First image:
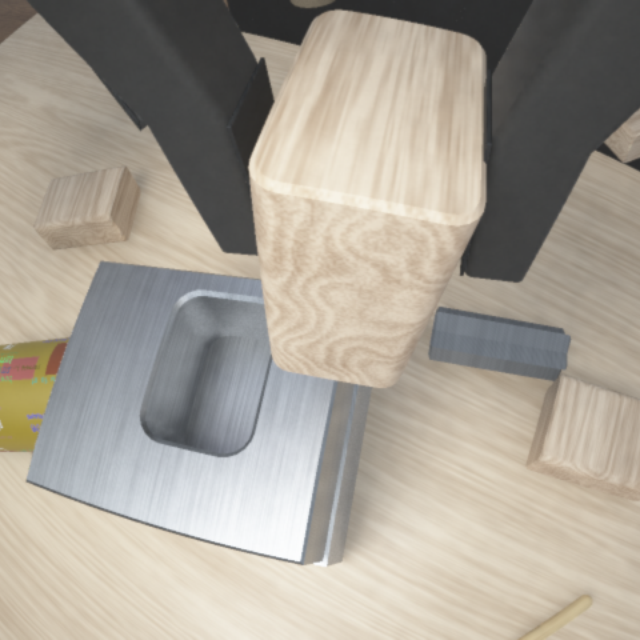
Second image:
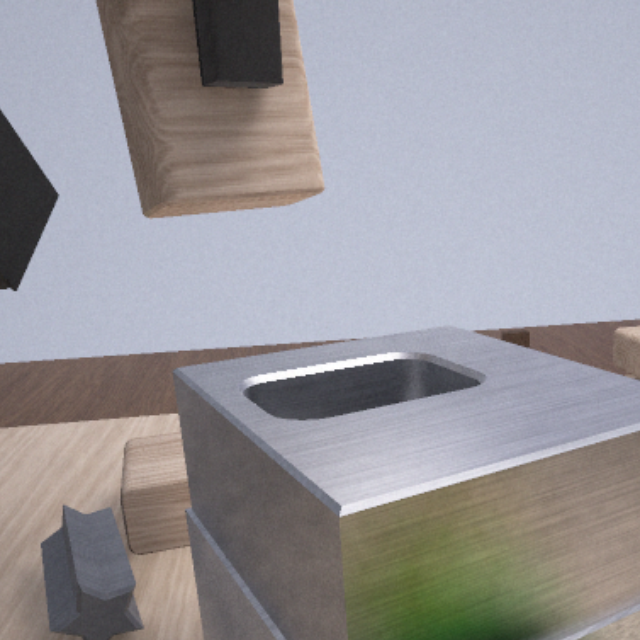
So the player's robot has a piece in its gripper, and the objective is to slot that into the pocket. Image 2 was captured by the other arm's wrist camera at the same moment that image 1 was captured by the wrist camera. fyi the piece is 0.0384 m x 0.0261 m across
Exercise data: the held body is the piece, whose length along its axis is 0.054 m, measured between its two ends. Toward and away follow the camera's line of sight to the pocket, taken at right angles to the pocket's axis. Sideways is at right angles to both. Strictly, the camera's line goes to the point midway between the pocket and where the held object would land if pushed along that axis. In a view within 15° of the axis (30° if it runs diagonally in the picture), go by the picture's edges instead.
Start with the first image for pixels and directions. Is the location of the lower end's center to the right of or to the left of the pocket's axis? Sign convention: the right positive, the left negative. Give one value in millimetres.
+38
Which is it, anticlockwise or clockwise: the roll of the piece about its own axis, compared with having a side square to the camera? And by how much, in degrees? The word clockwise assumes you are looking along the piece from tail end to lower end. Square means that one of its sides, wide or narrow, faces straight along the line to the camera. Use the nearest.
clockwise, 1°
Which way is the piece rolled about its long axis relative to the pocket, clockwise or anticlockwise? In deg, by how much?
anticlockwise, 1°
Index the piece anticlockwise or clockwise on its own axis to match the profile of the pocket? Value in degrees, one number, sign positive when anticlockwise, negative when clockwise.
-1
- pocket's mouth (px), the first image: (208, 368)
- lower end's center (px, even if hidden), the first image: (348, 296)
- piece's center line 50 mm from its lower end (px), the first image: (382, 114)
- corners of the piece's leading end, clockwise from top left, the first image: (309, 218), (414, 237), (395, 388), (272, 365)
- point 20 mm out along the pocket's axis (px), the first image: (183, 340)
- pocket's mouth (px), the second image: (362, 381)
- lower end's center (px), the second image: (235, 205)
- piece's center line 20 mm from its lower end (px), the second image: (218, 116)
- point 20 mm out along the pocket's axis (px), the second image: (356, 286)
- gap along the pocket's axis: 35 mm
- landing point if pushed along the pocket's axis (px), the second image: (250, 350)
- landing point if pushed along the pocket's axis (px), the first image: (359, 356)
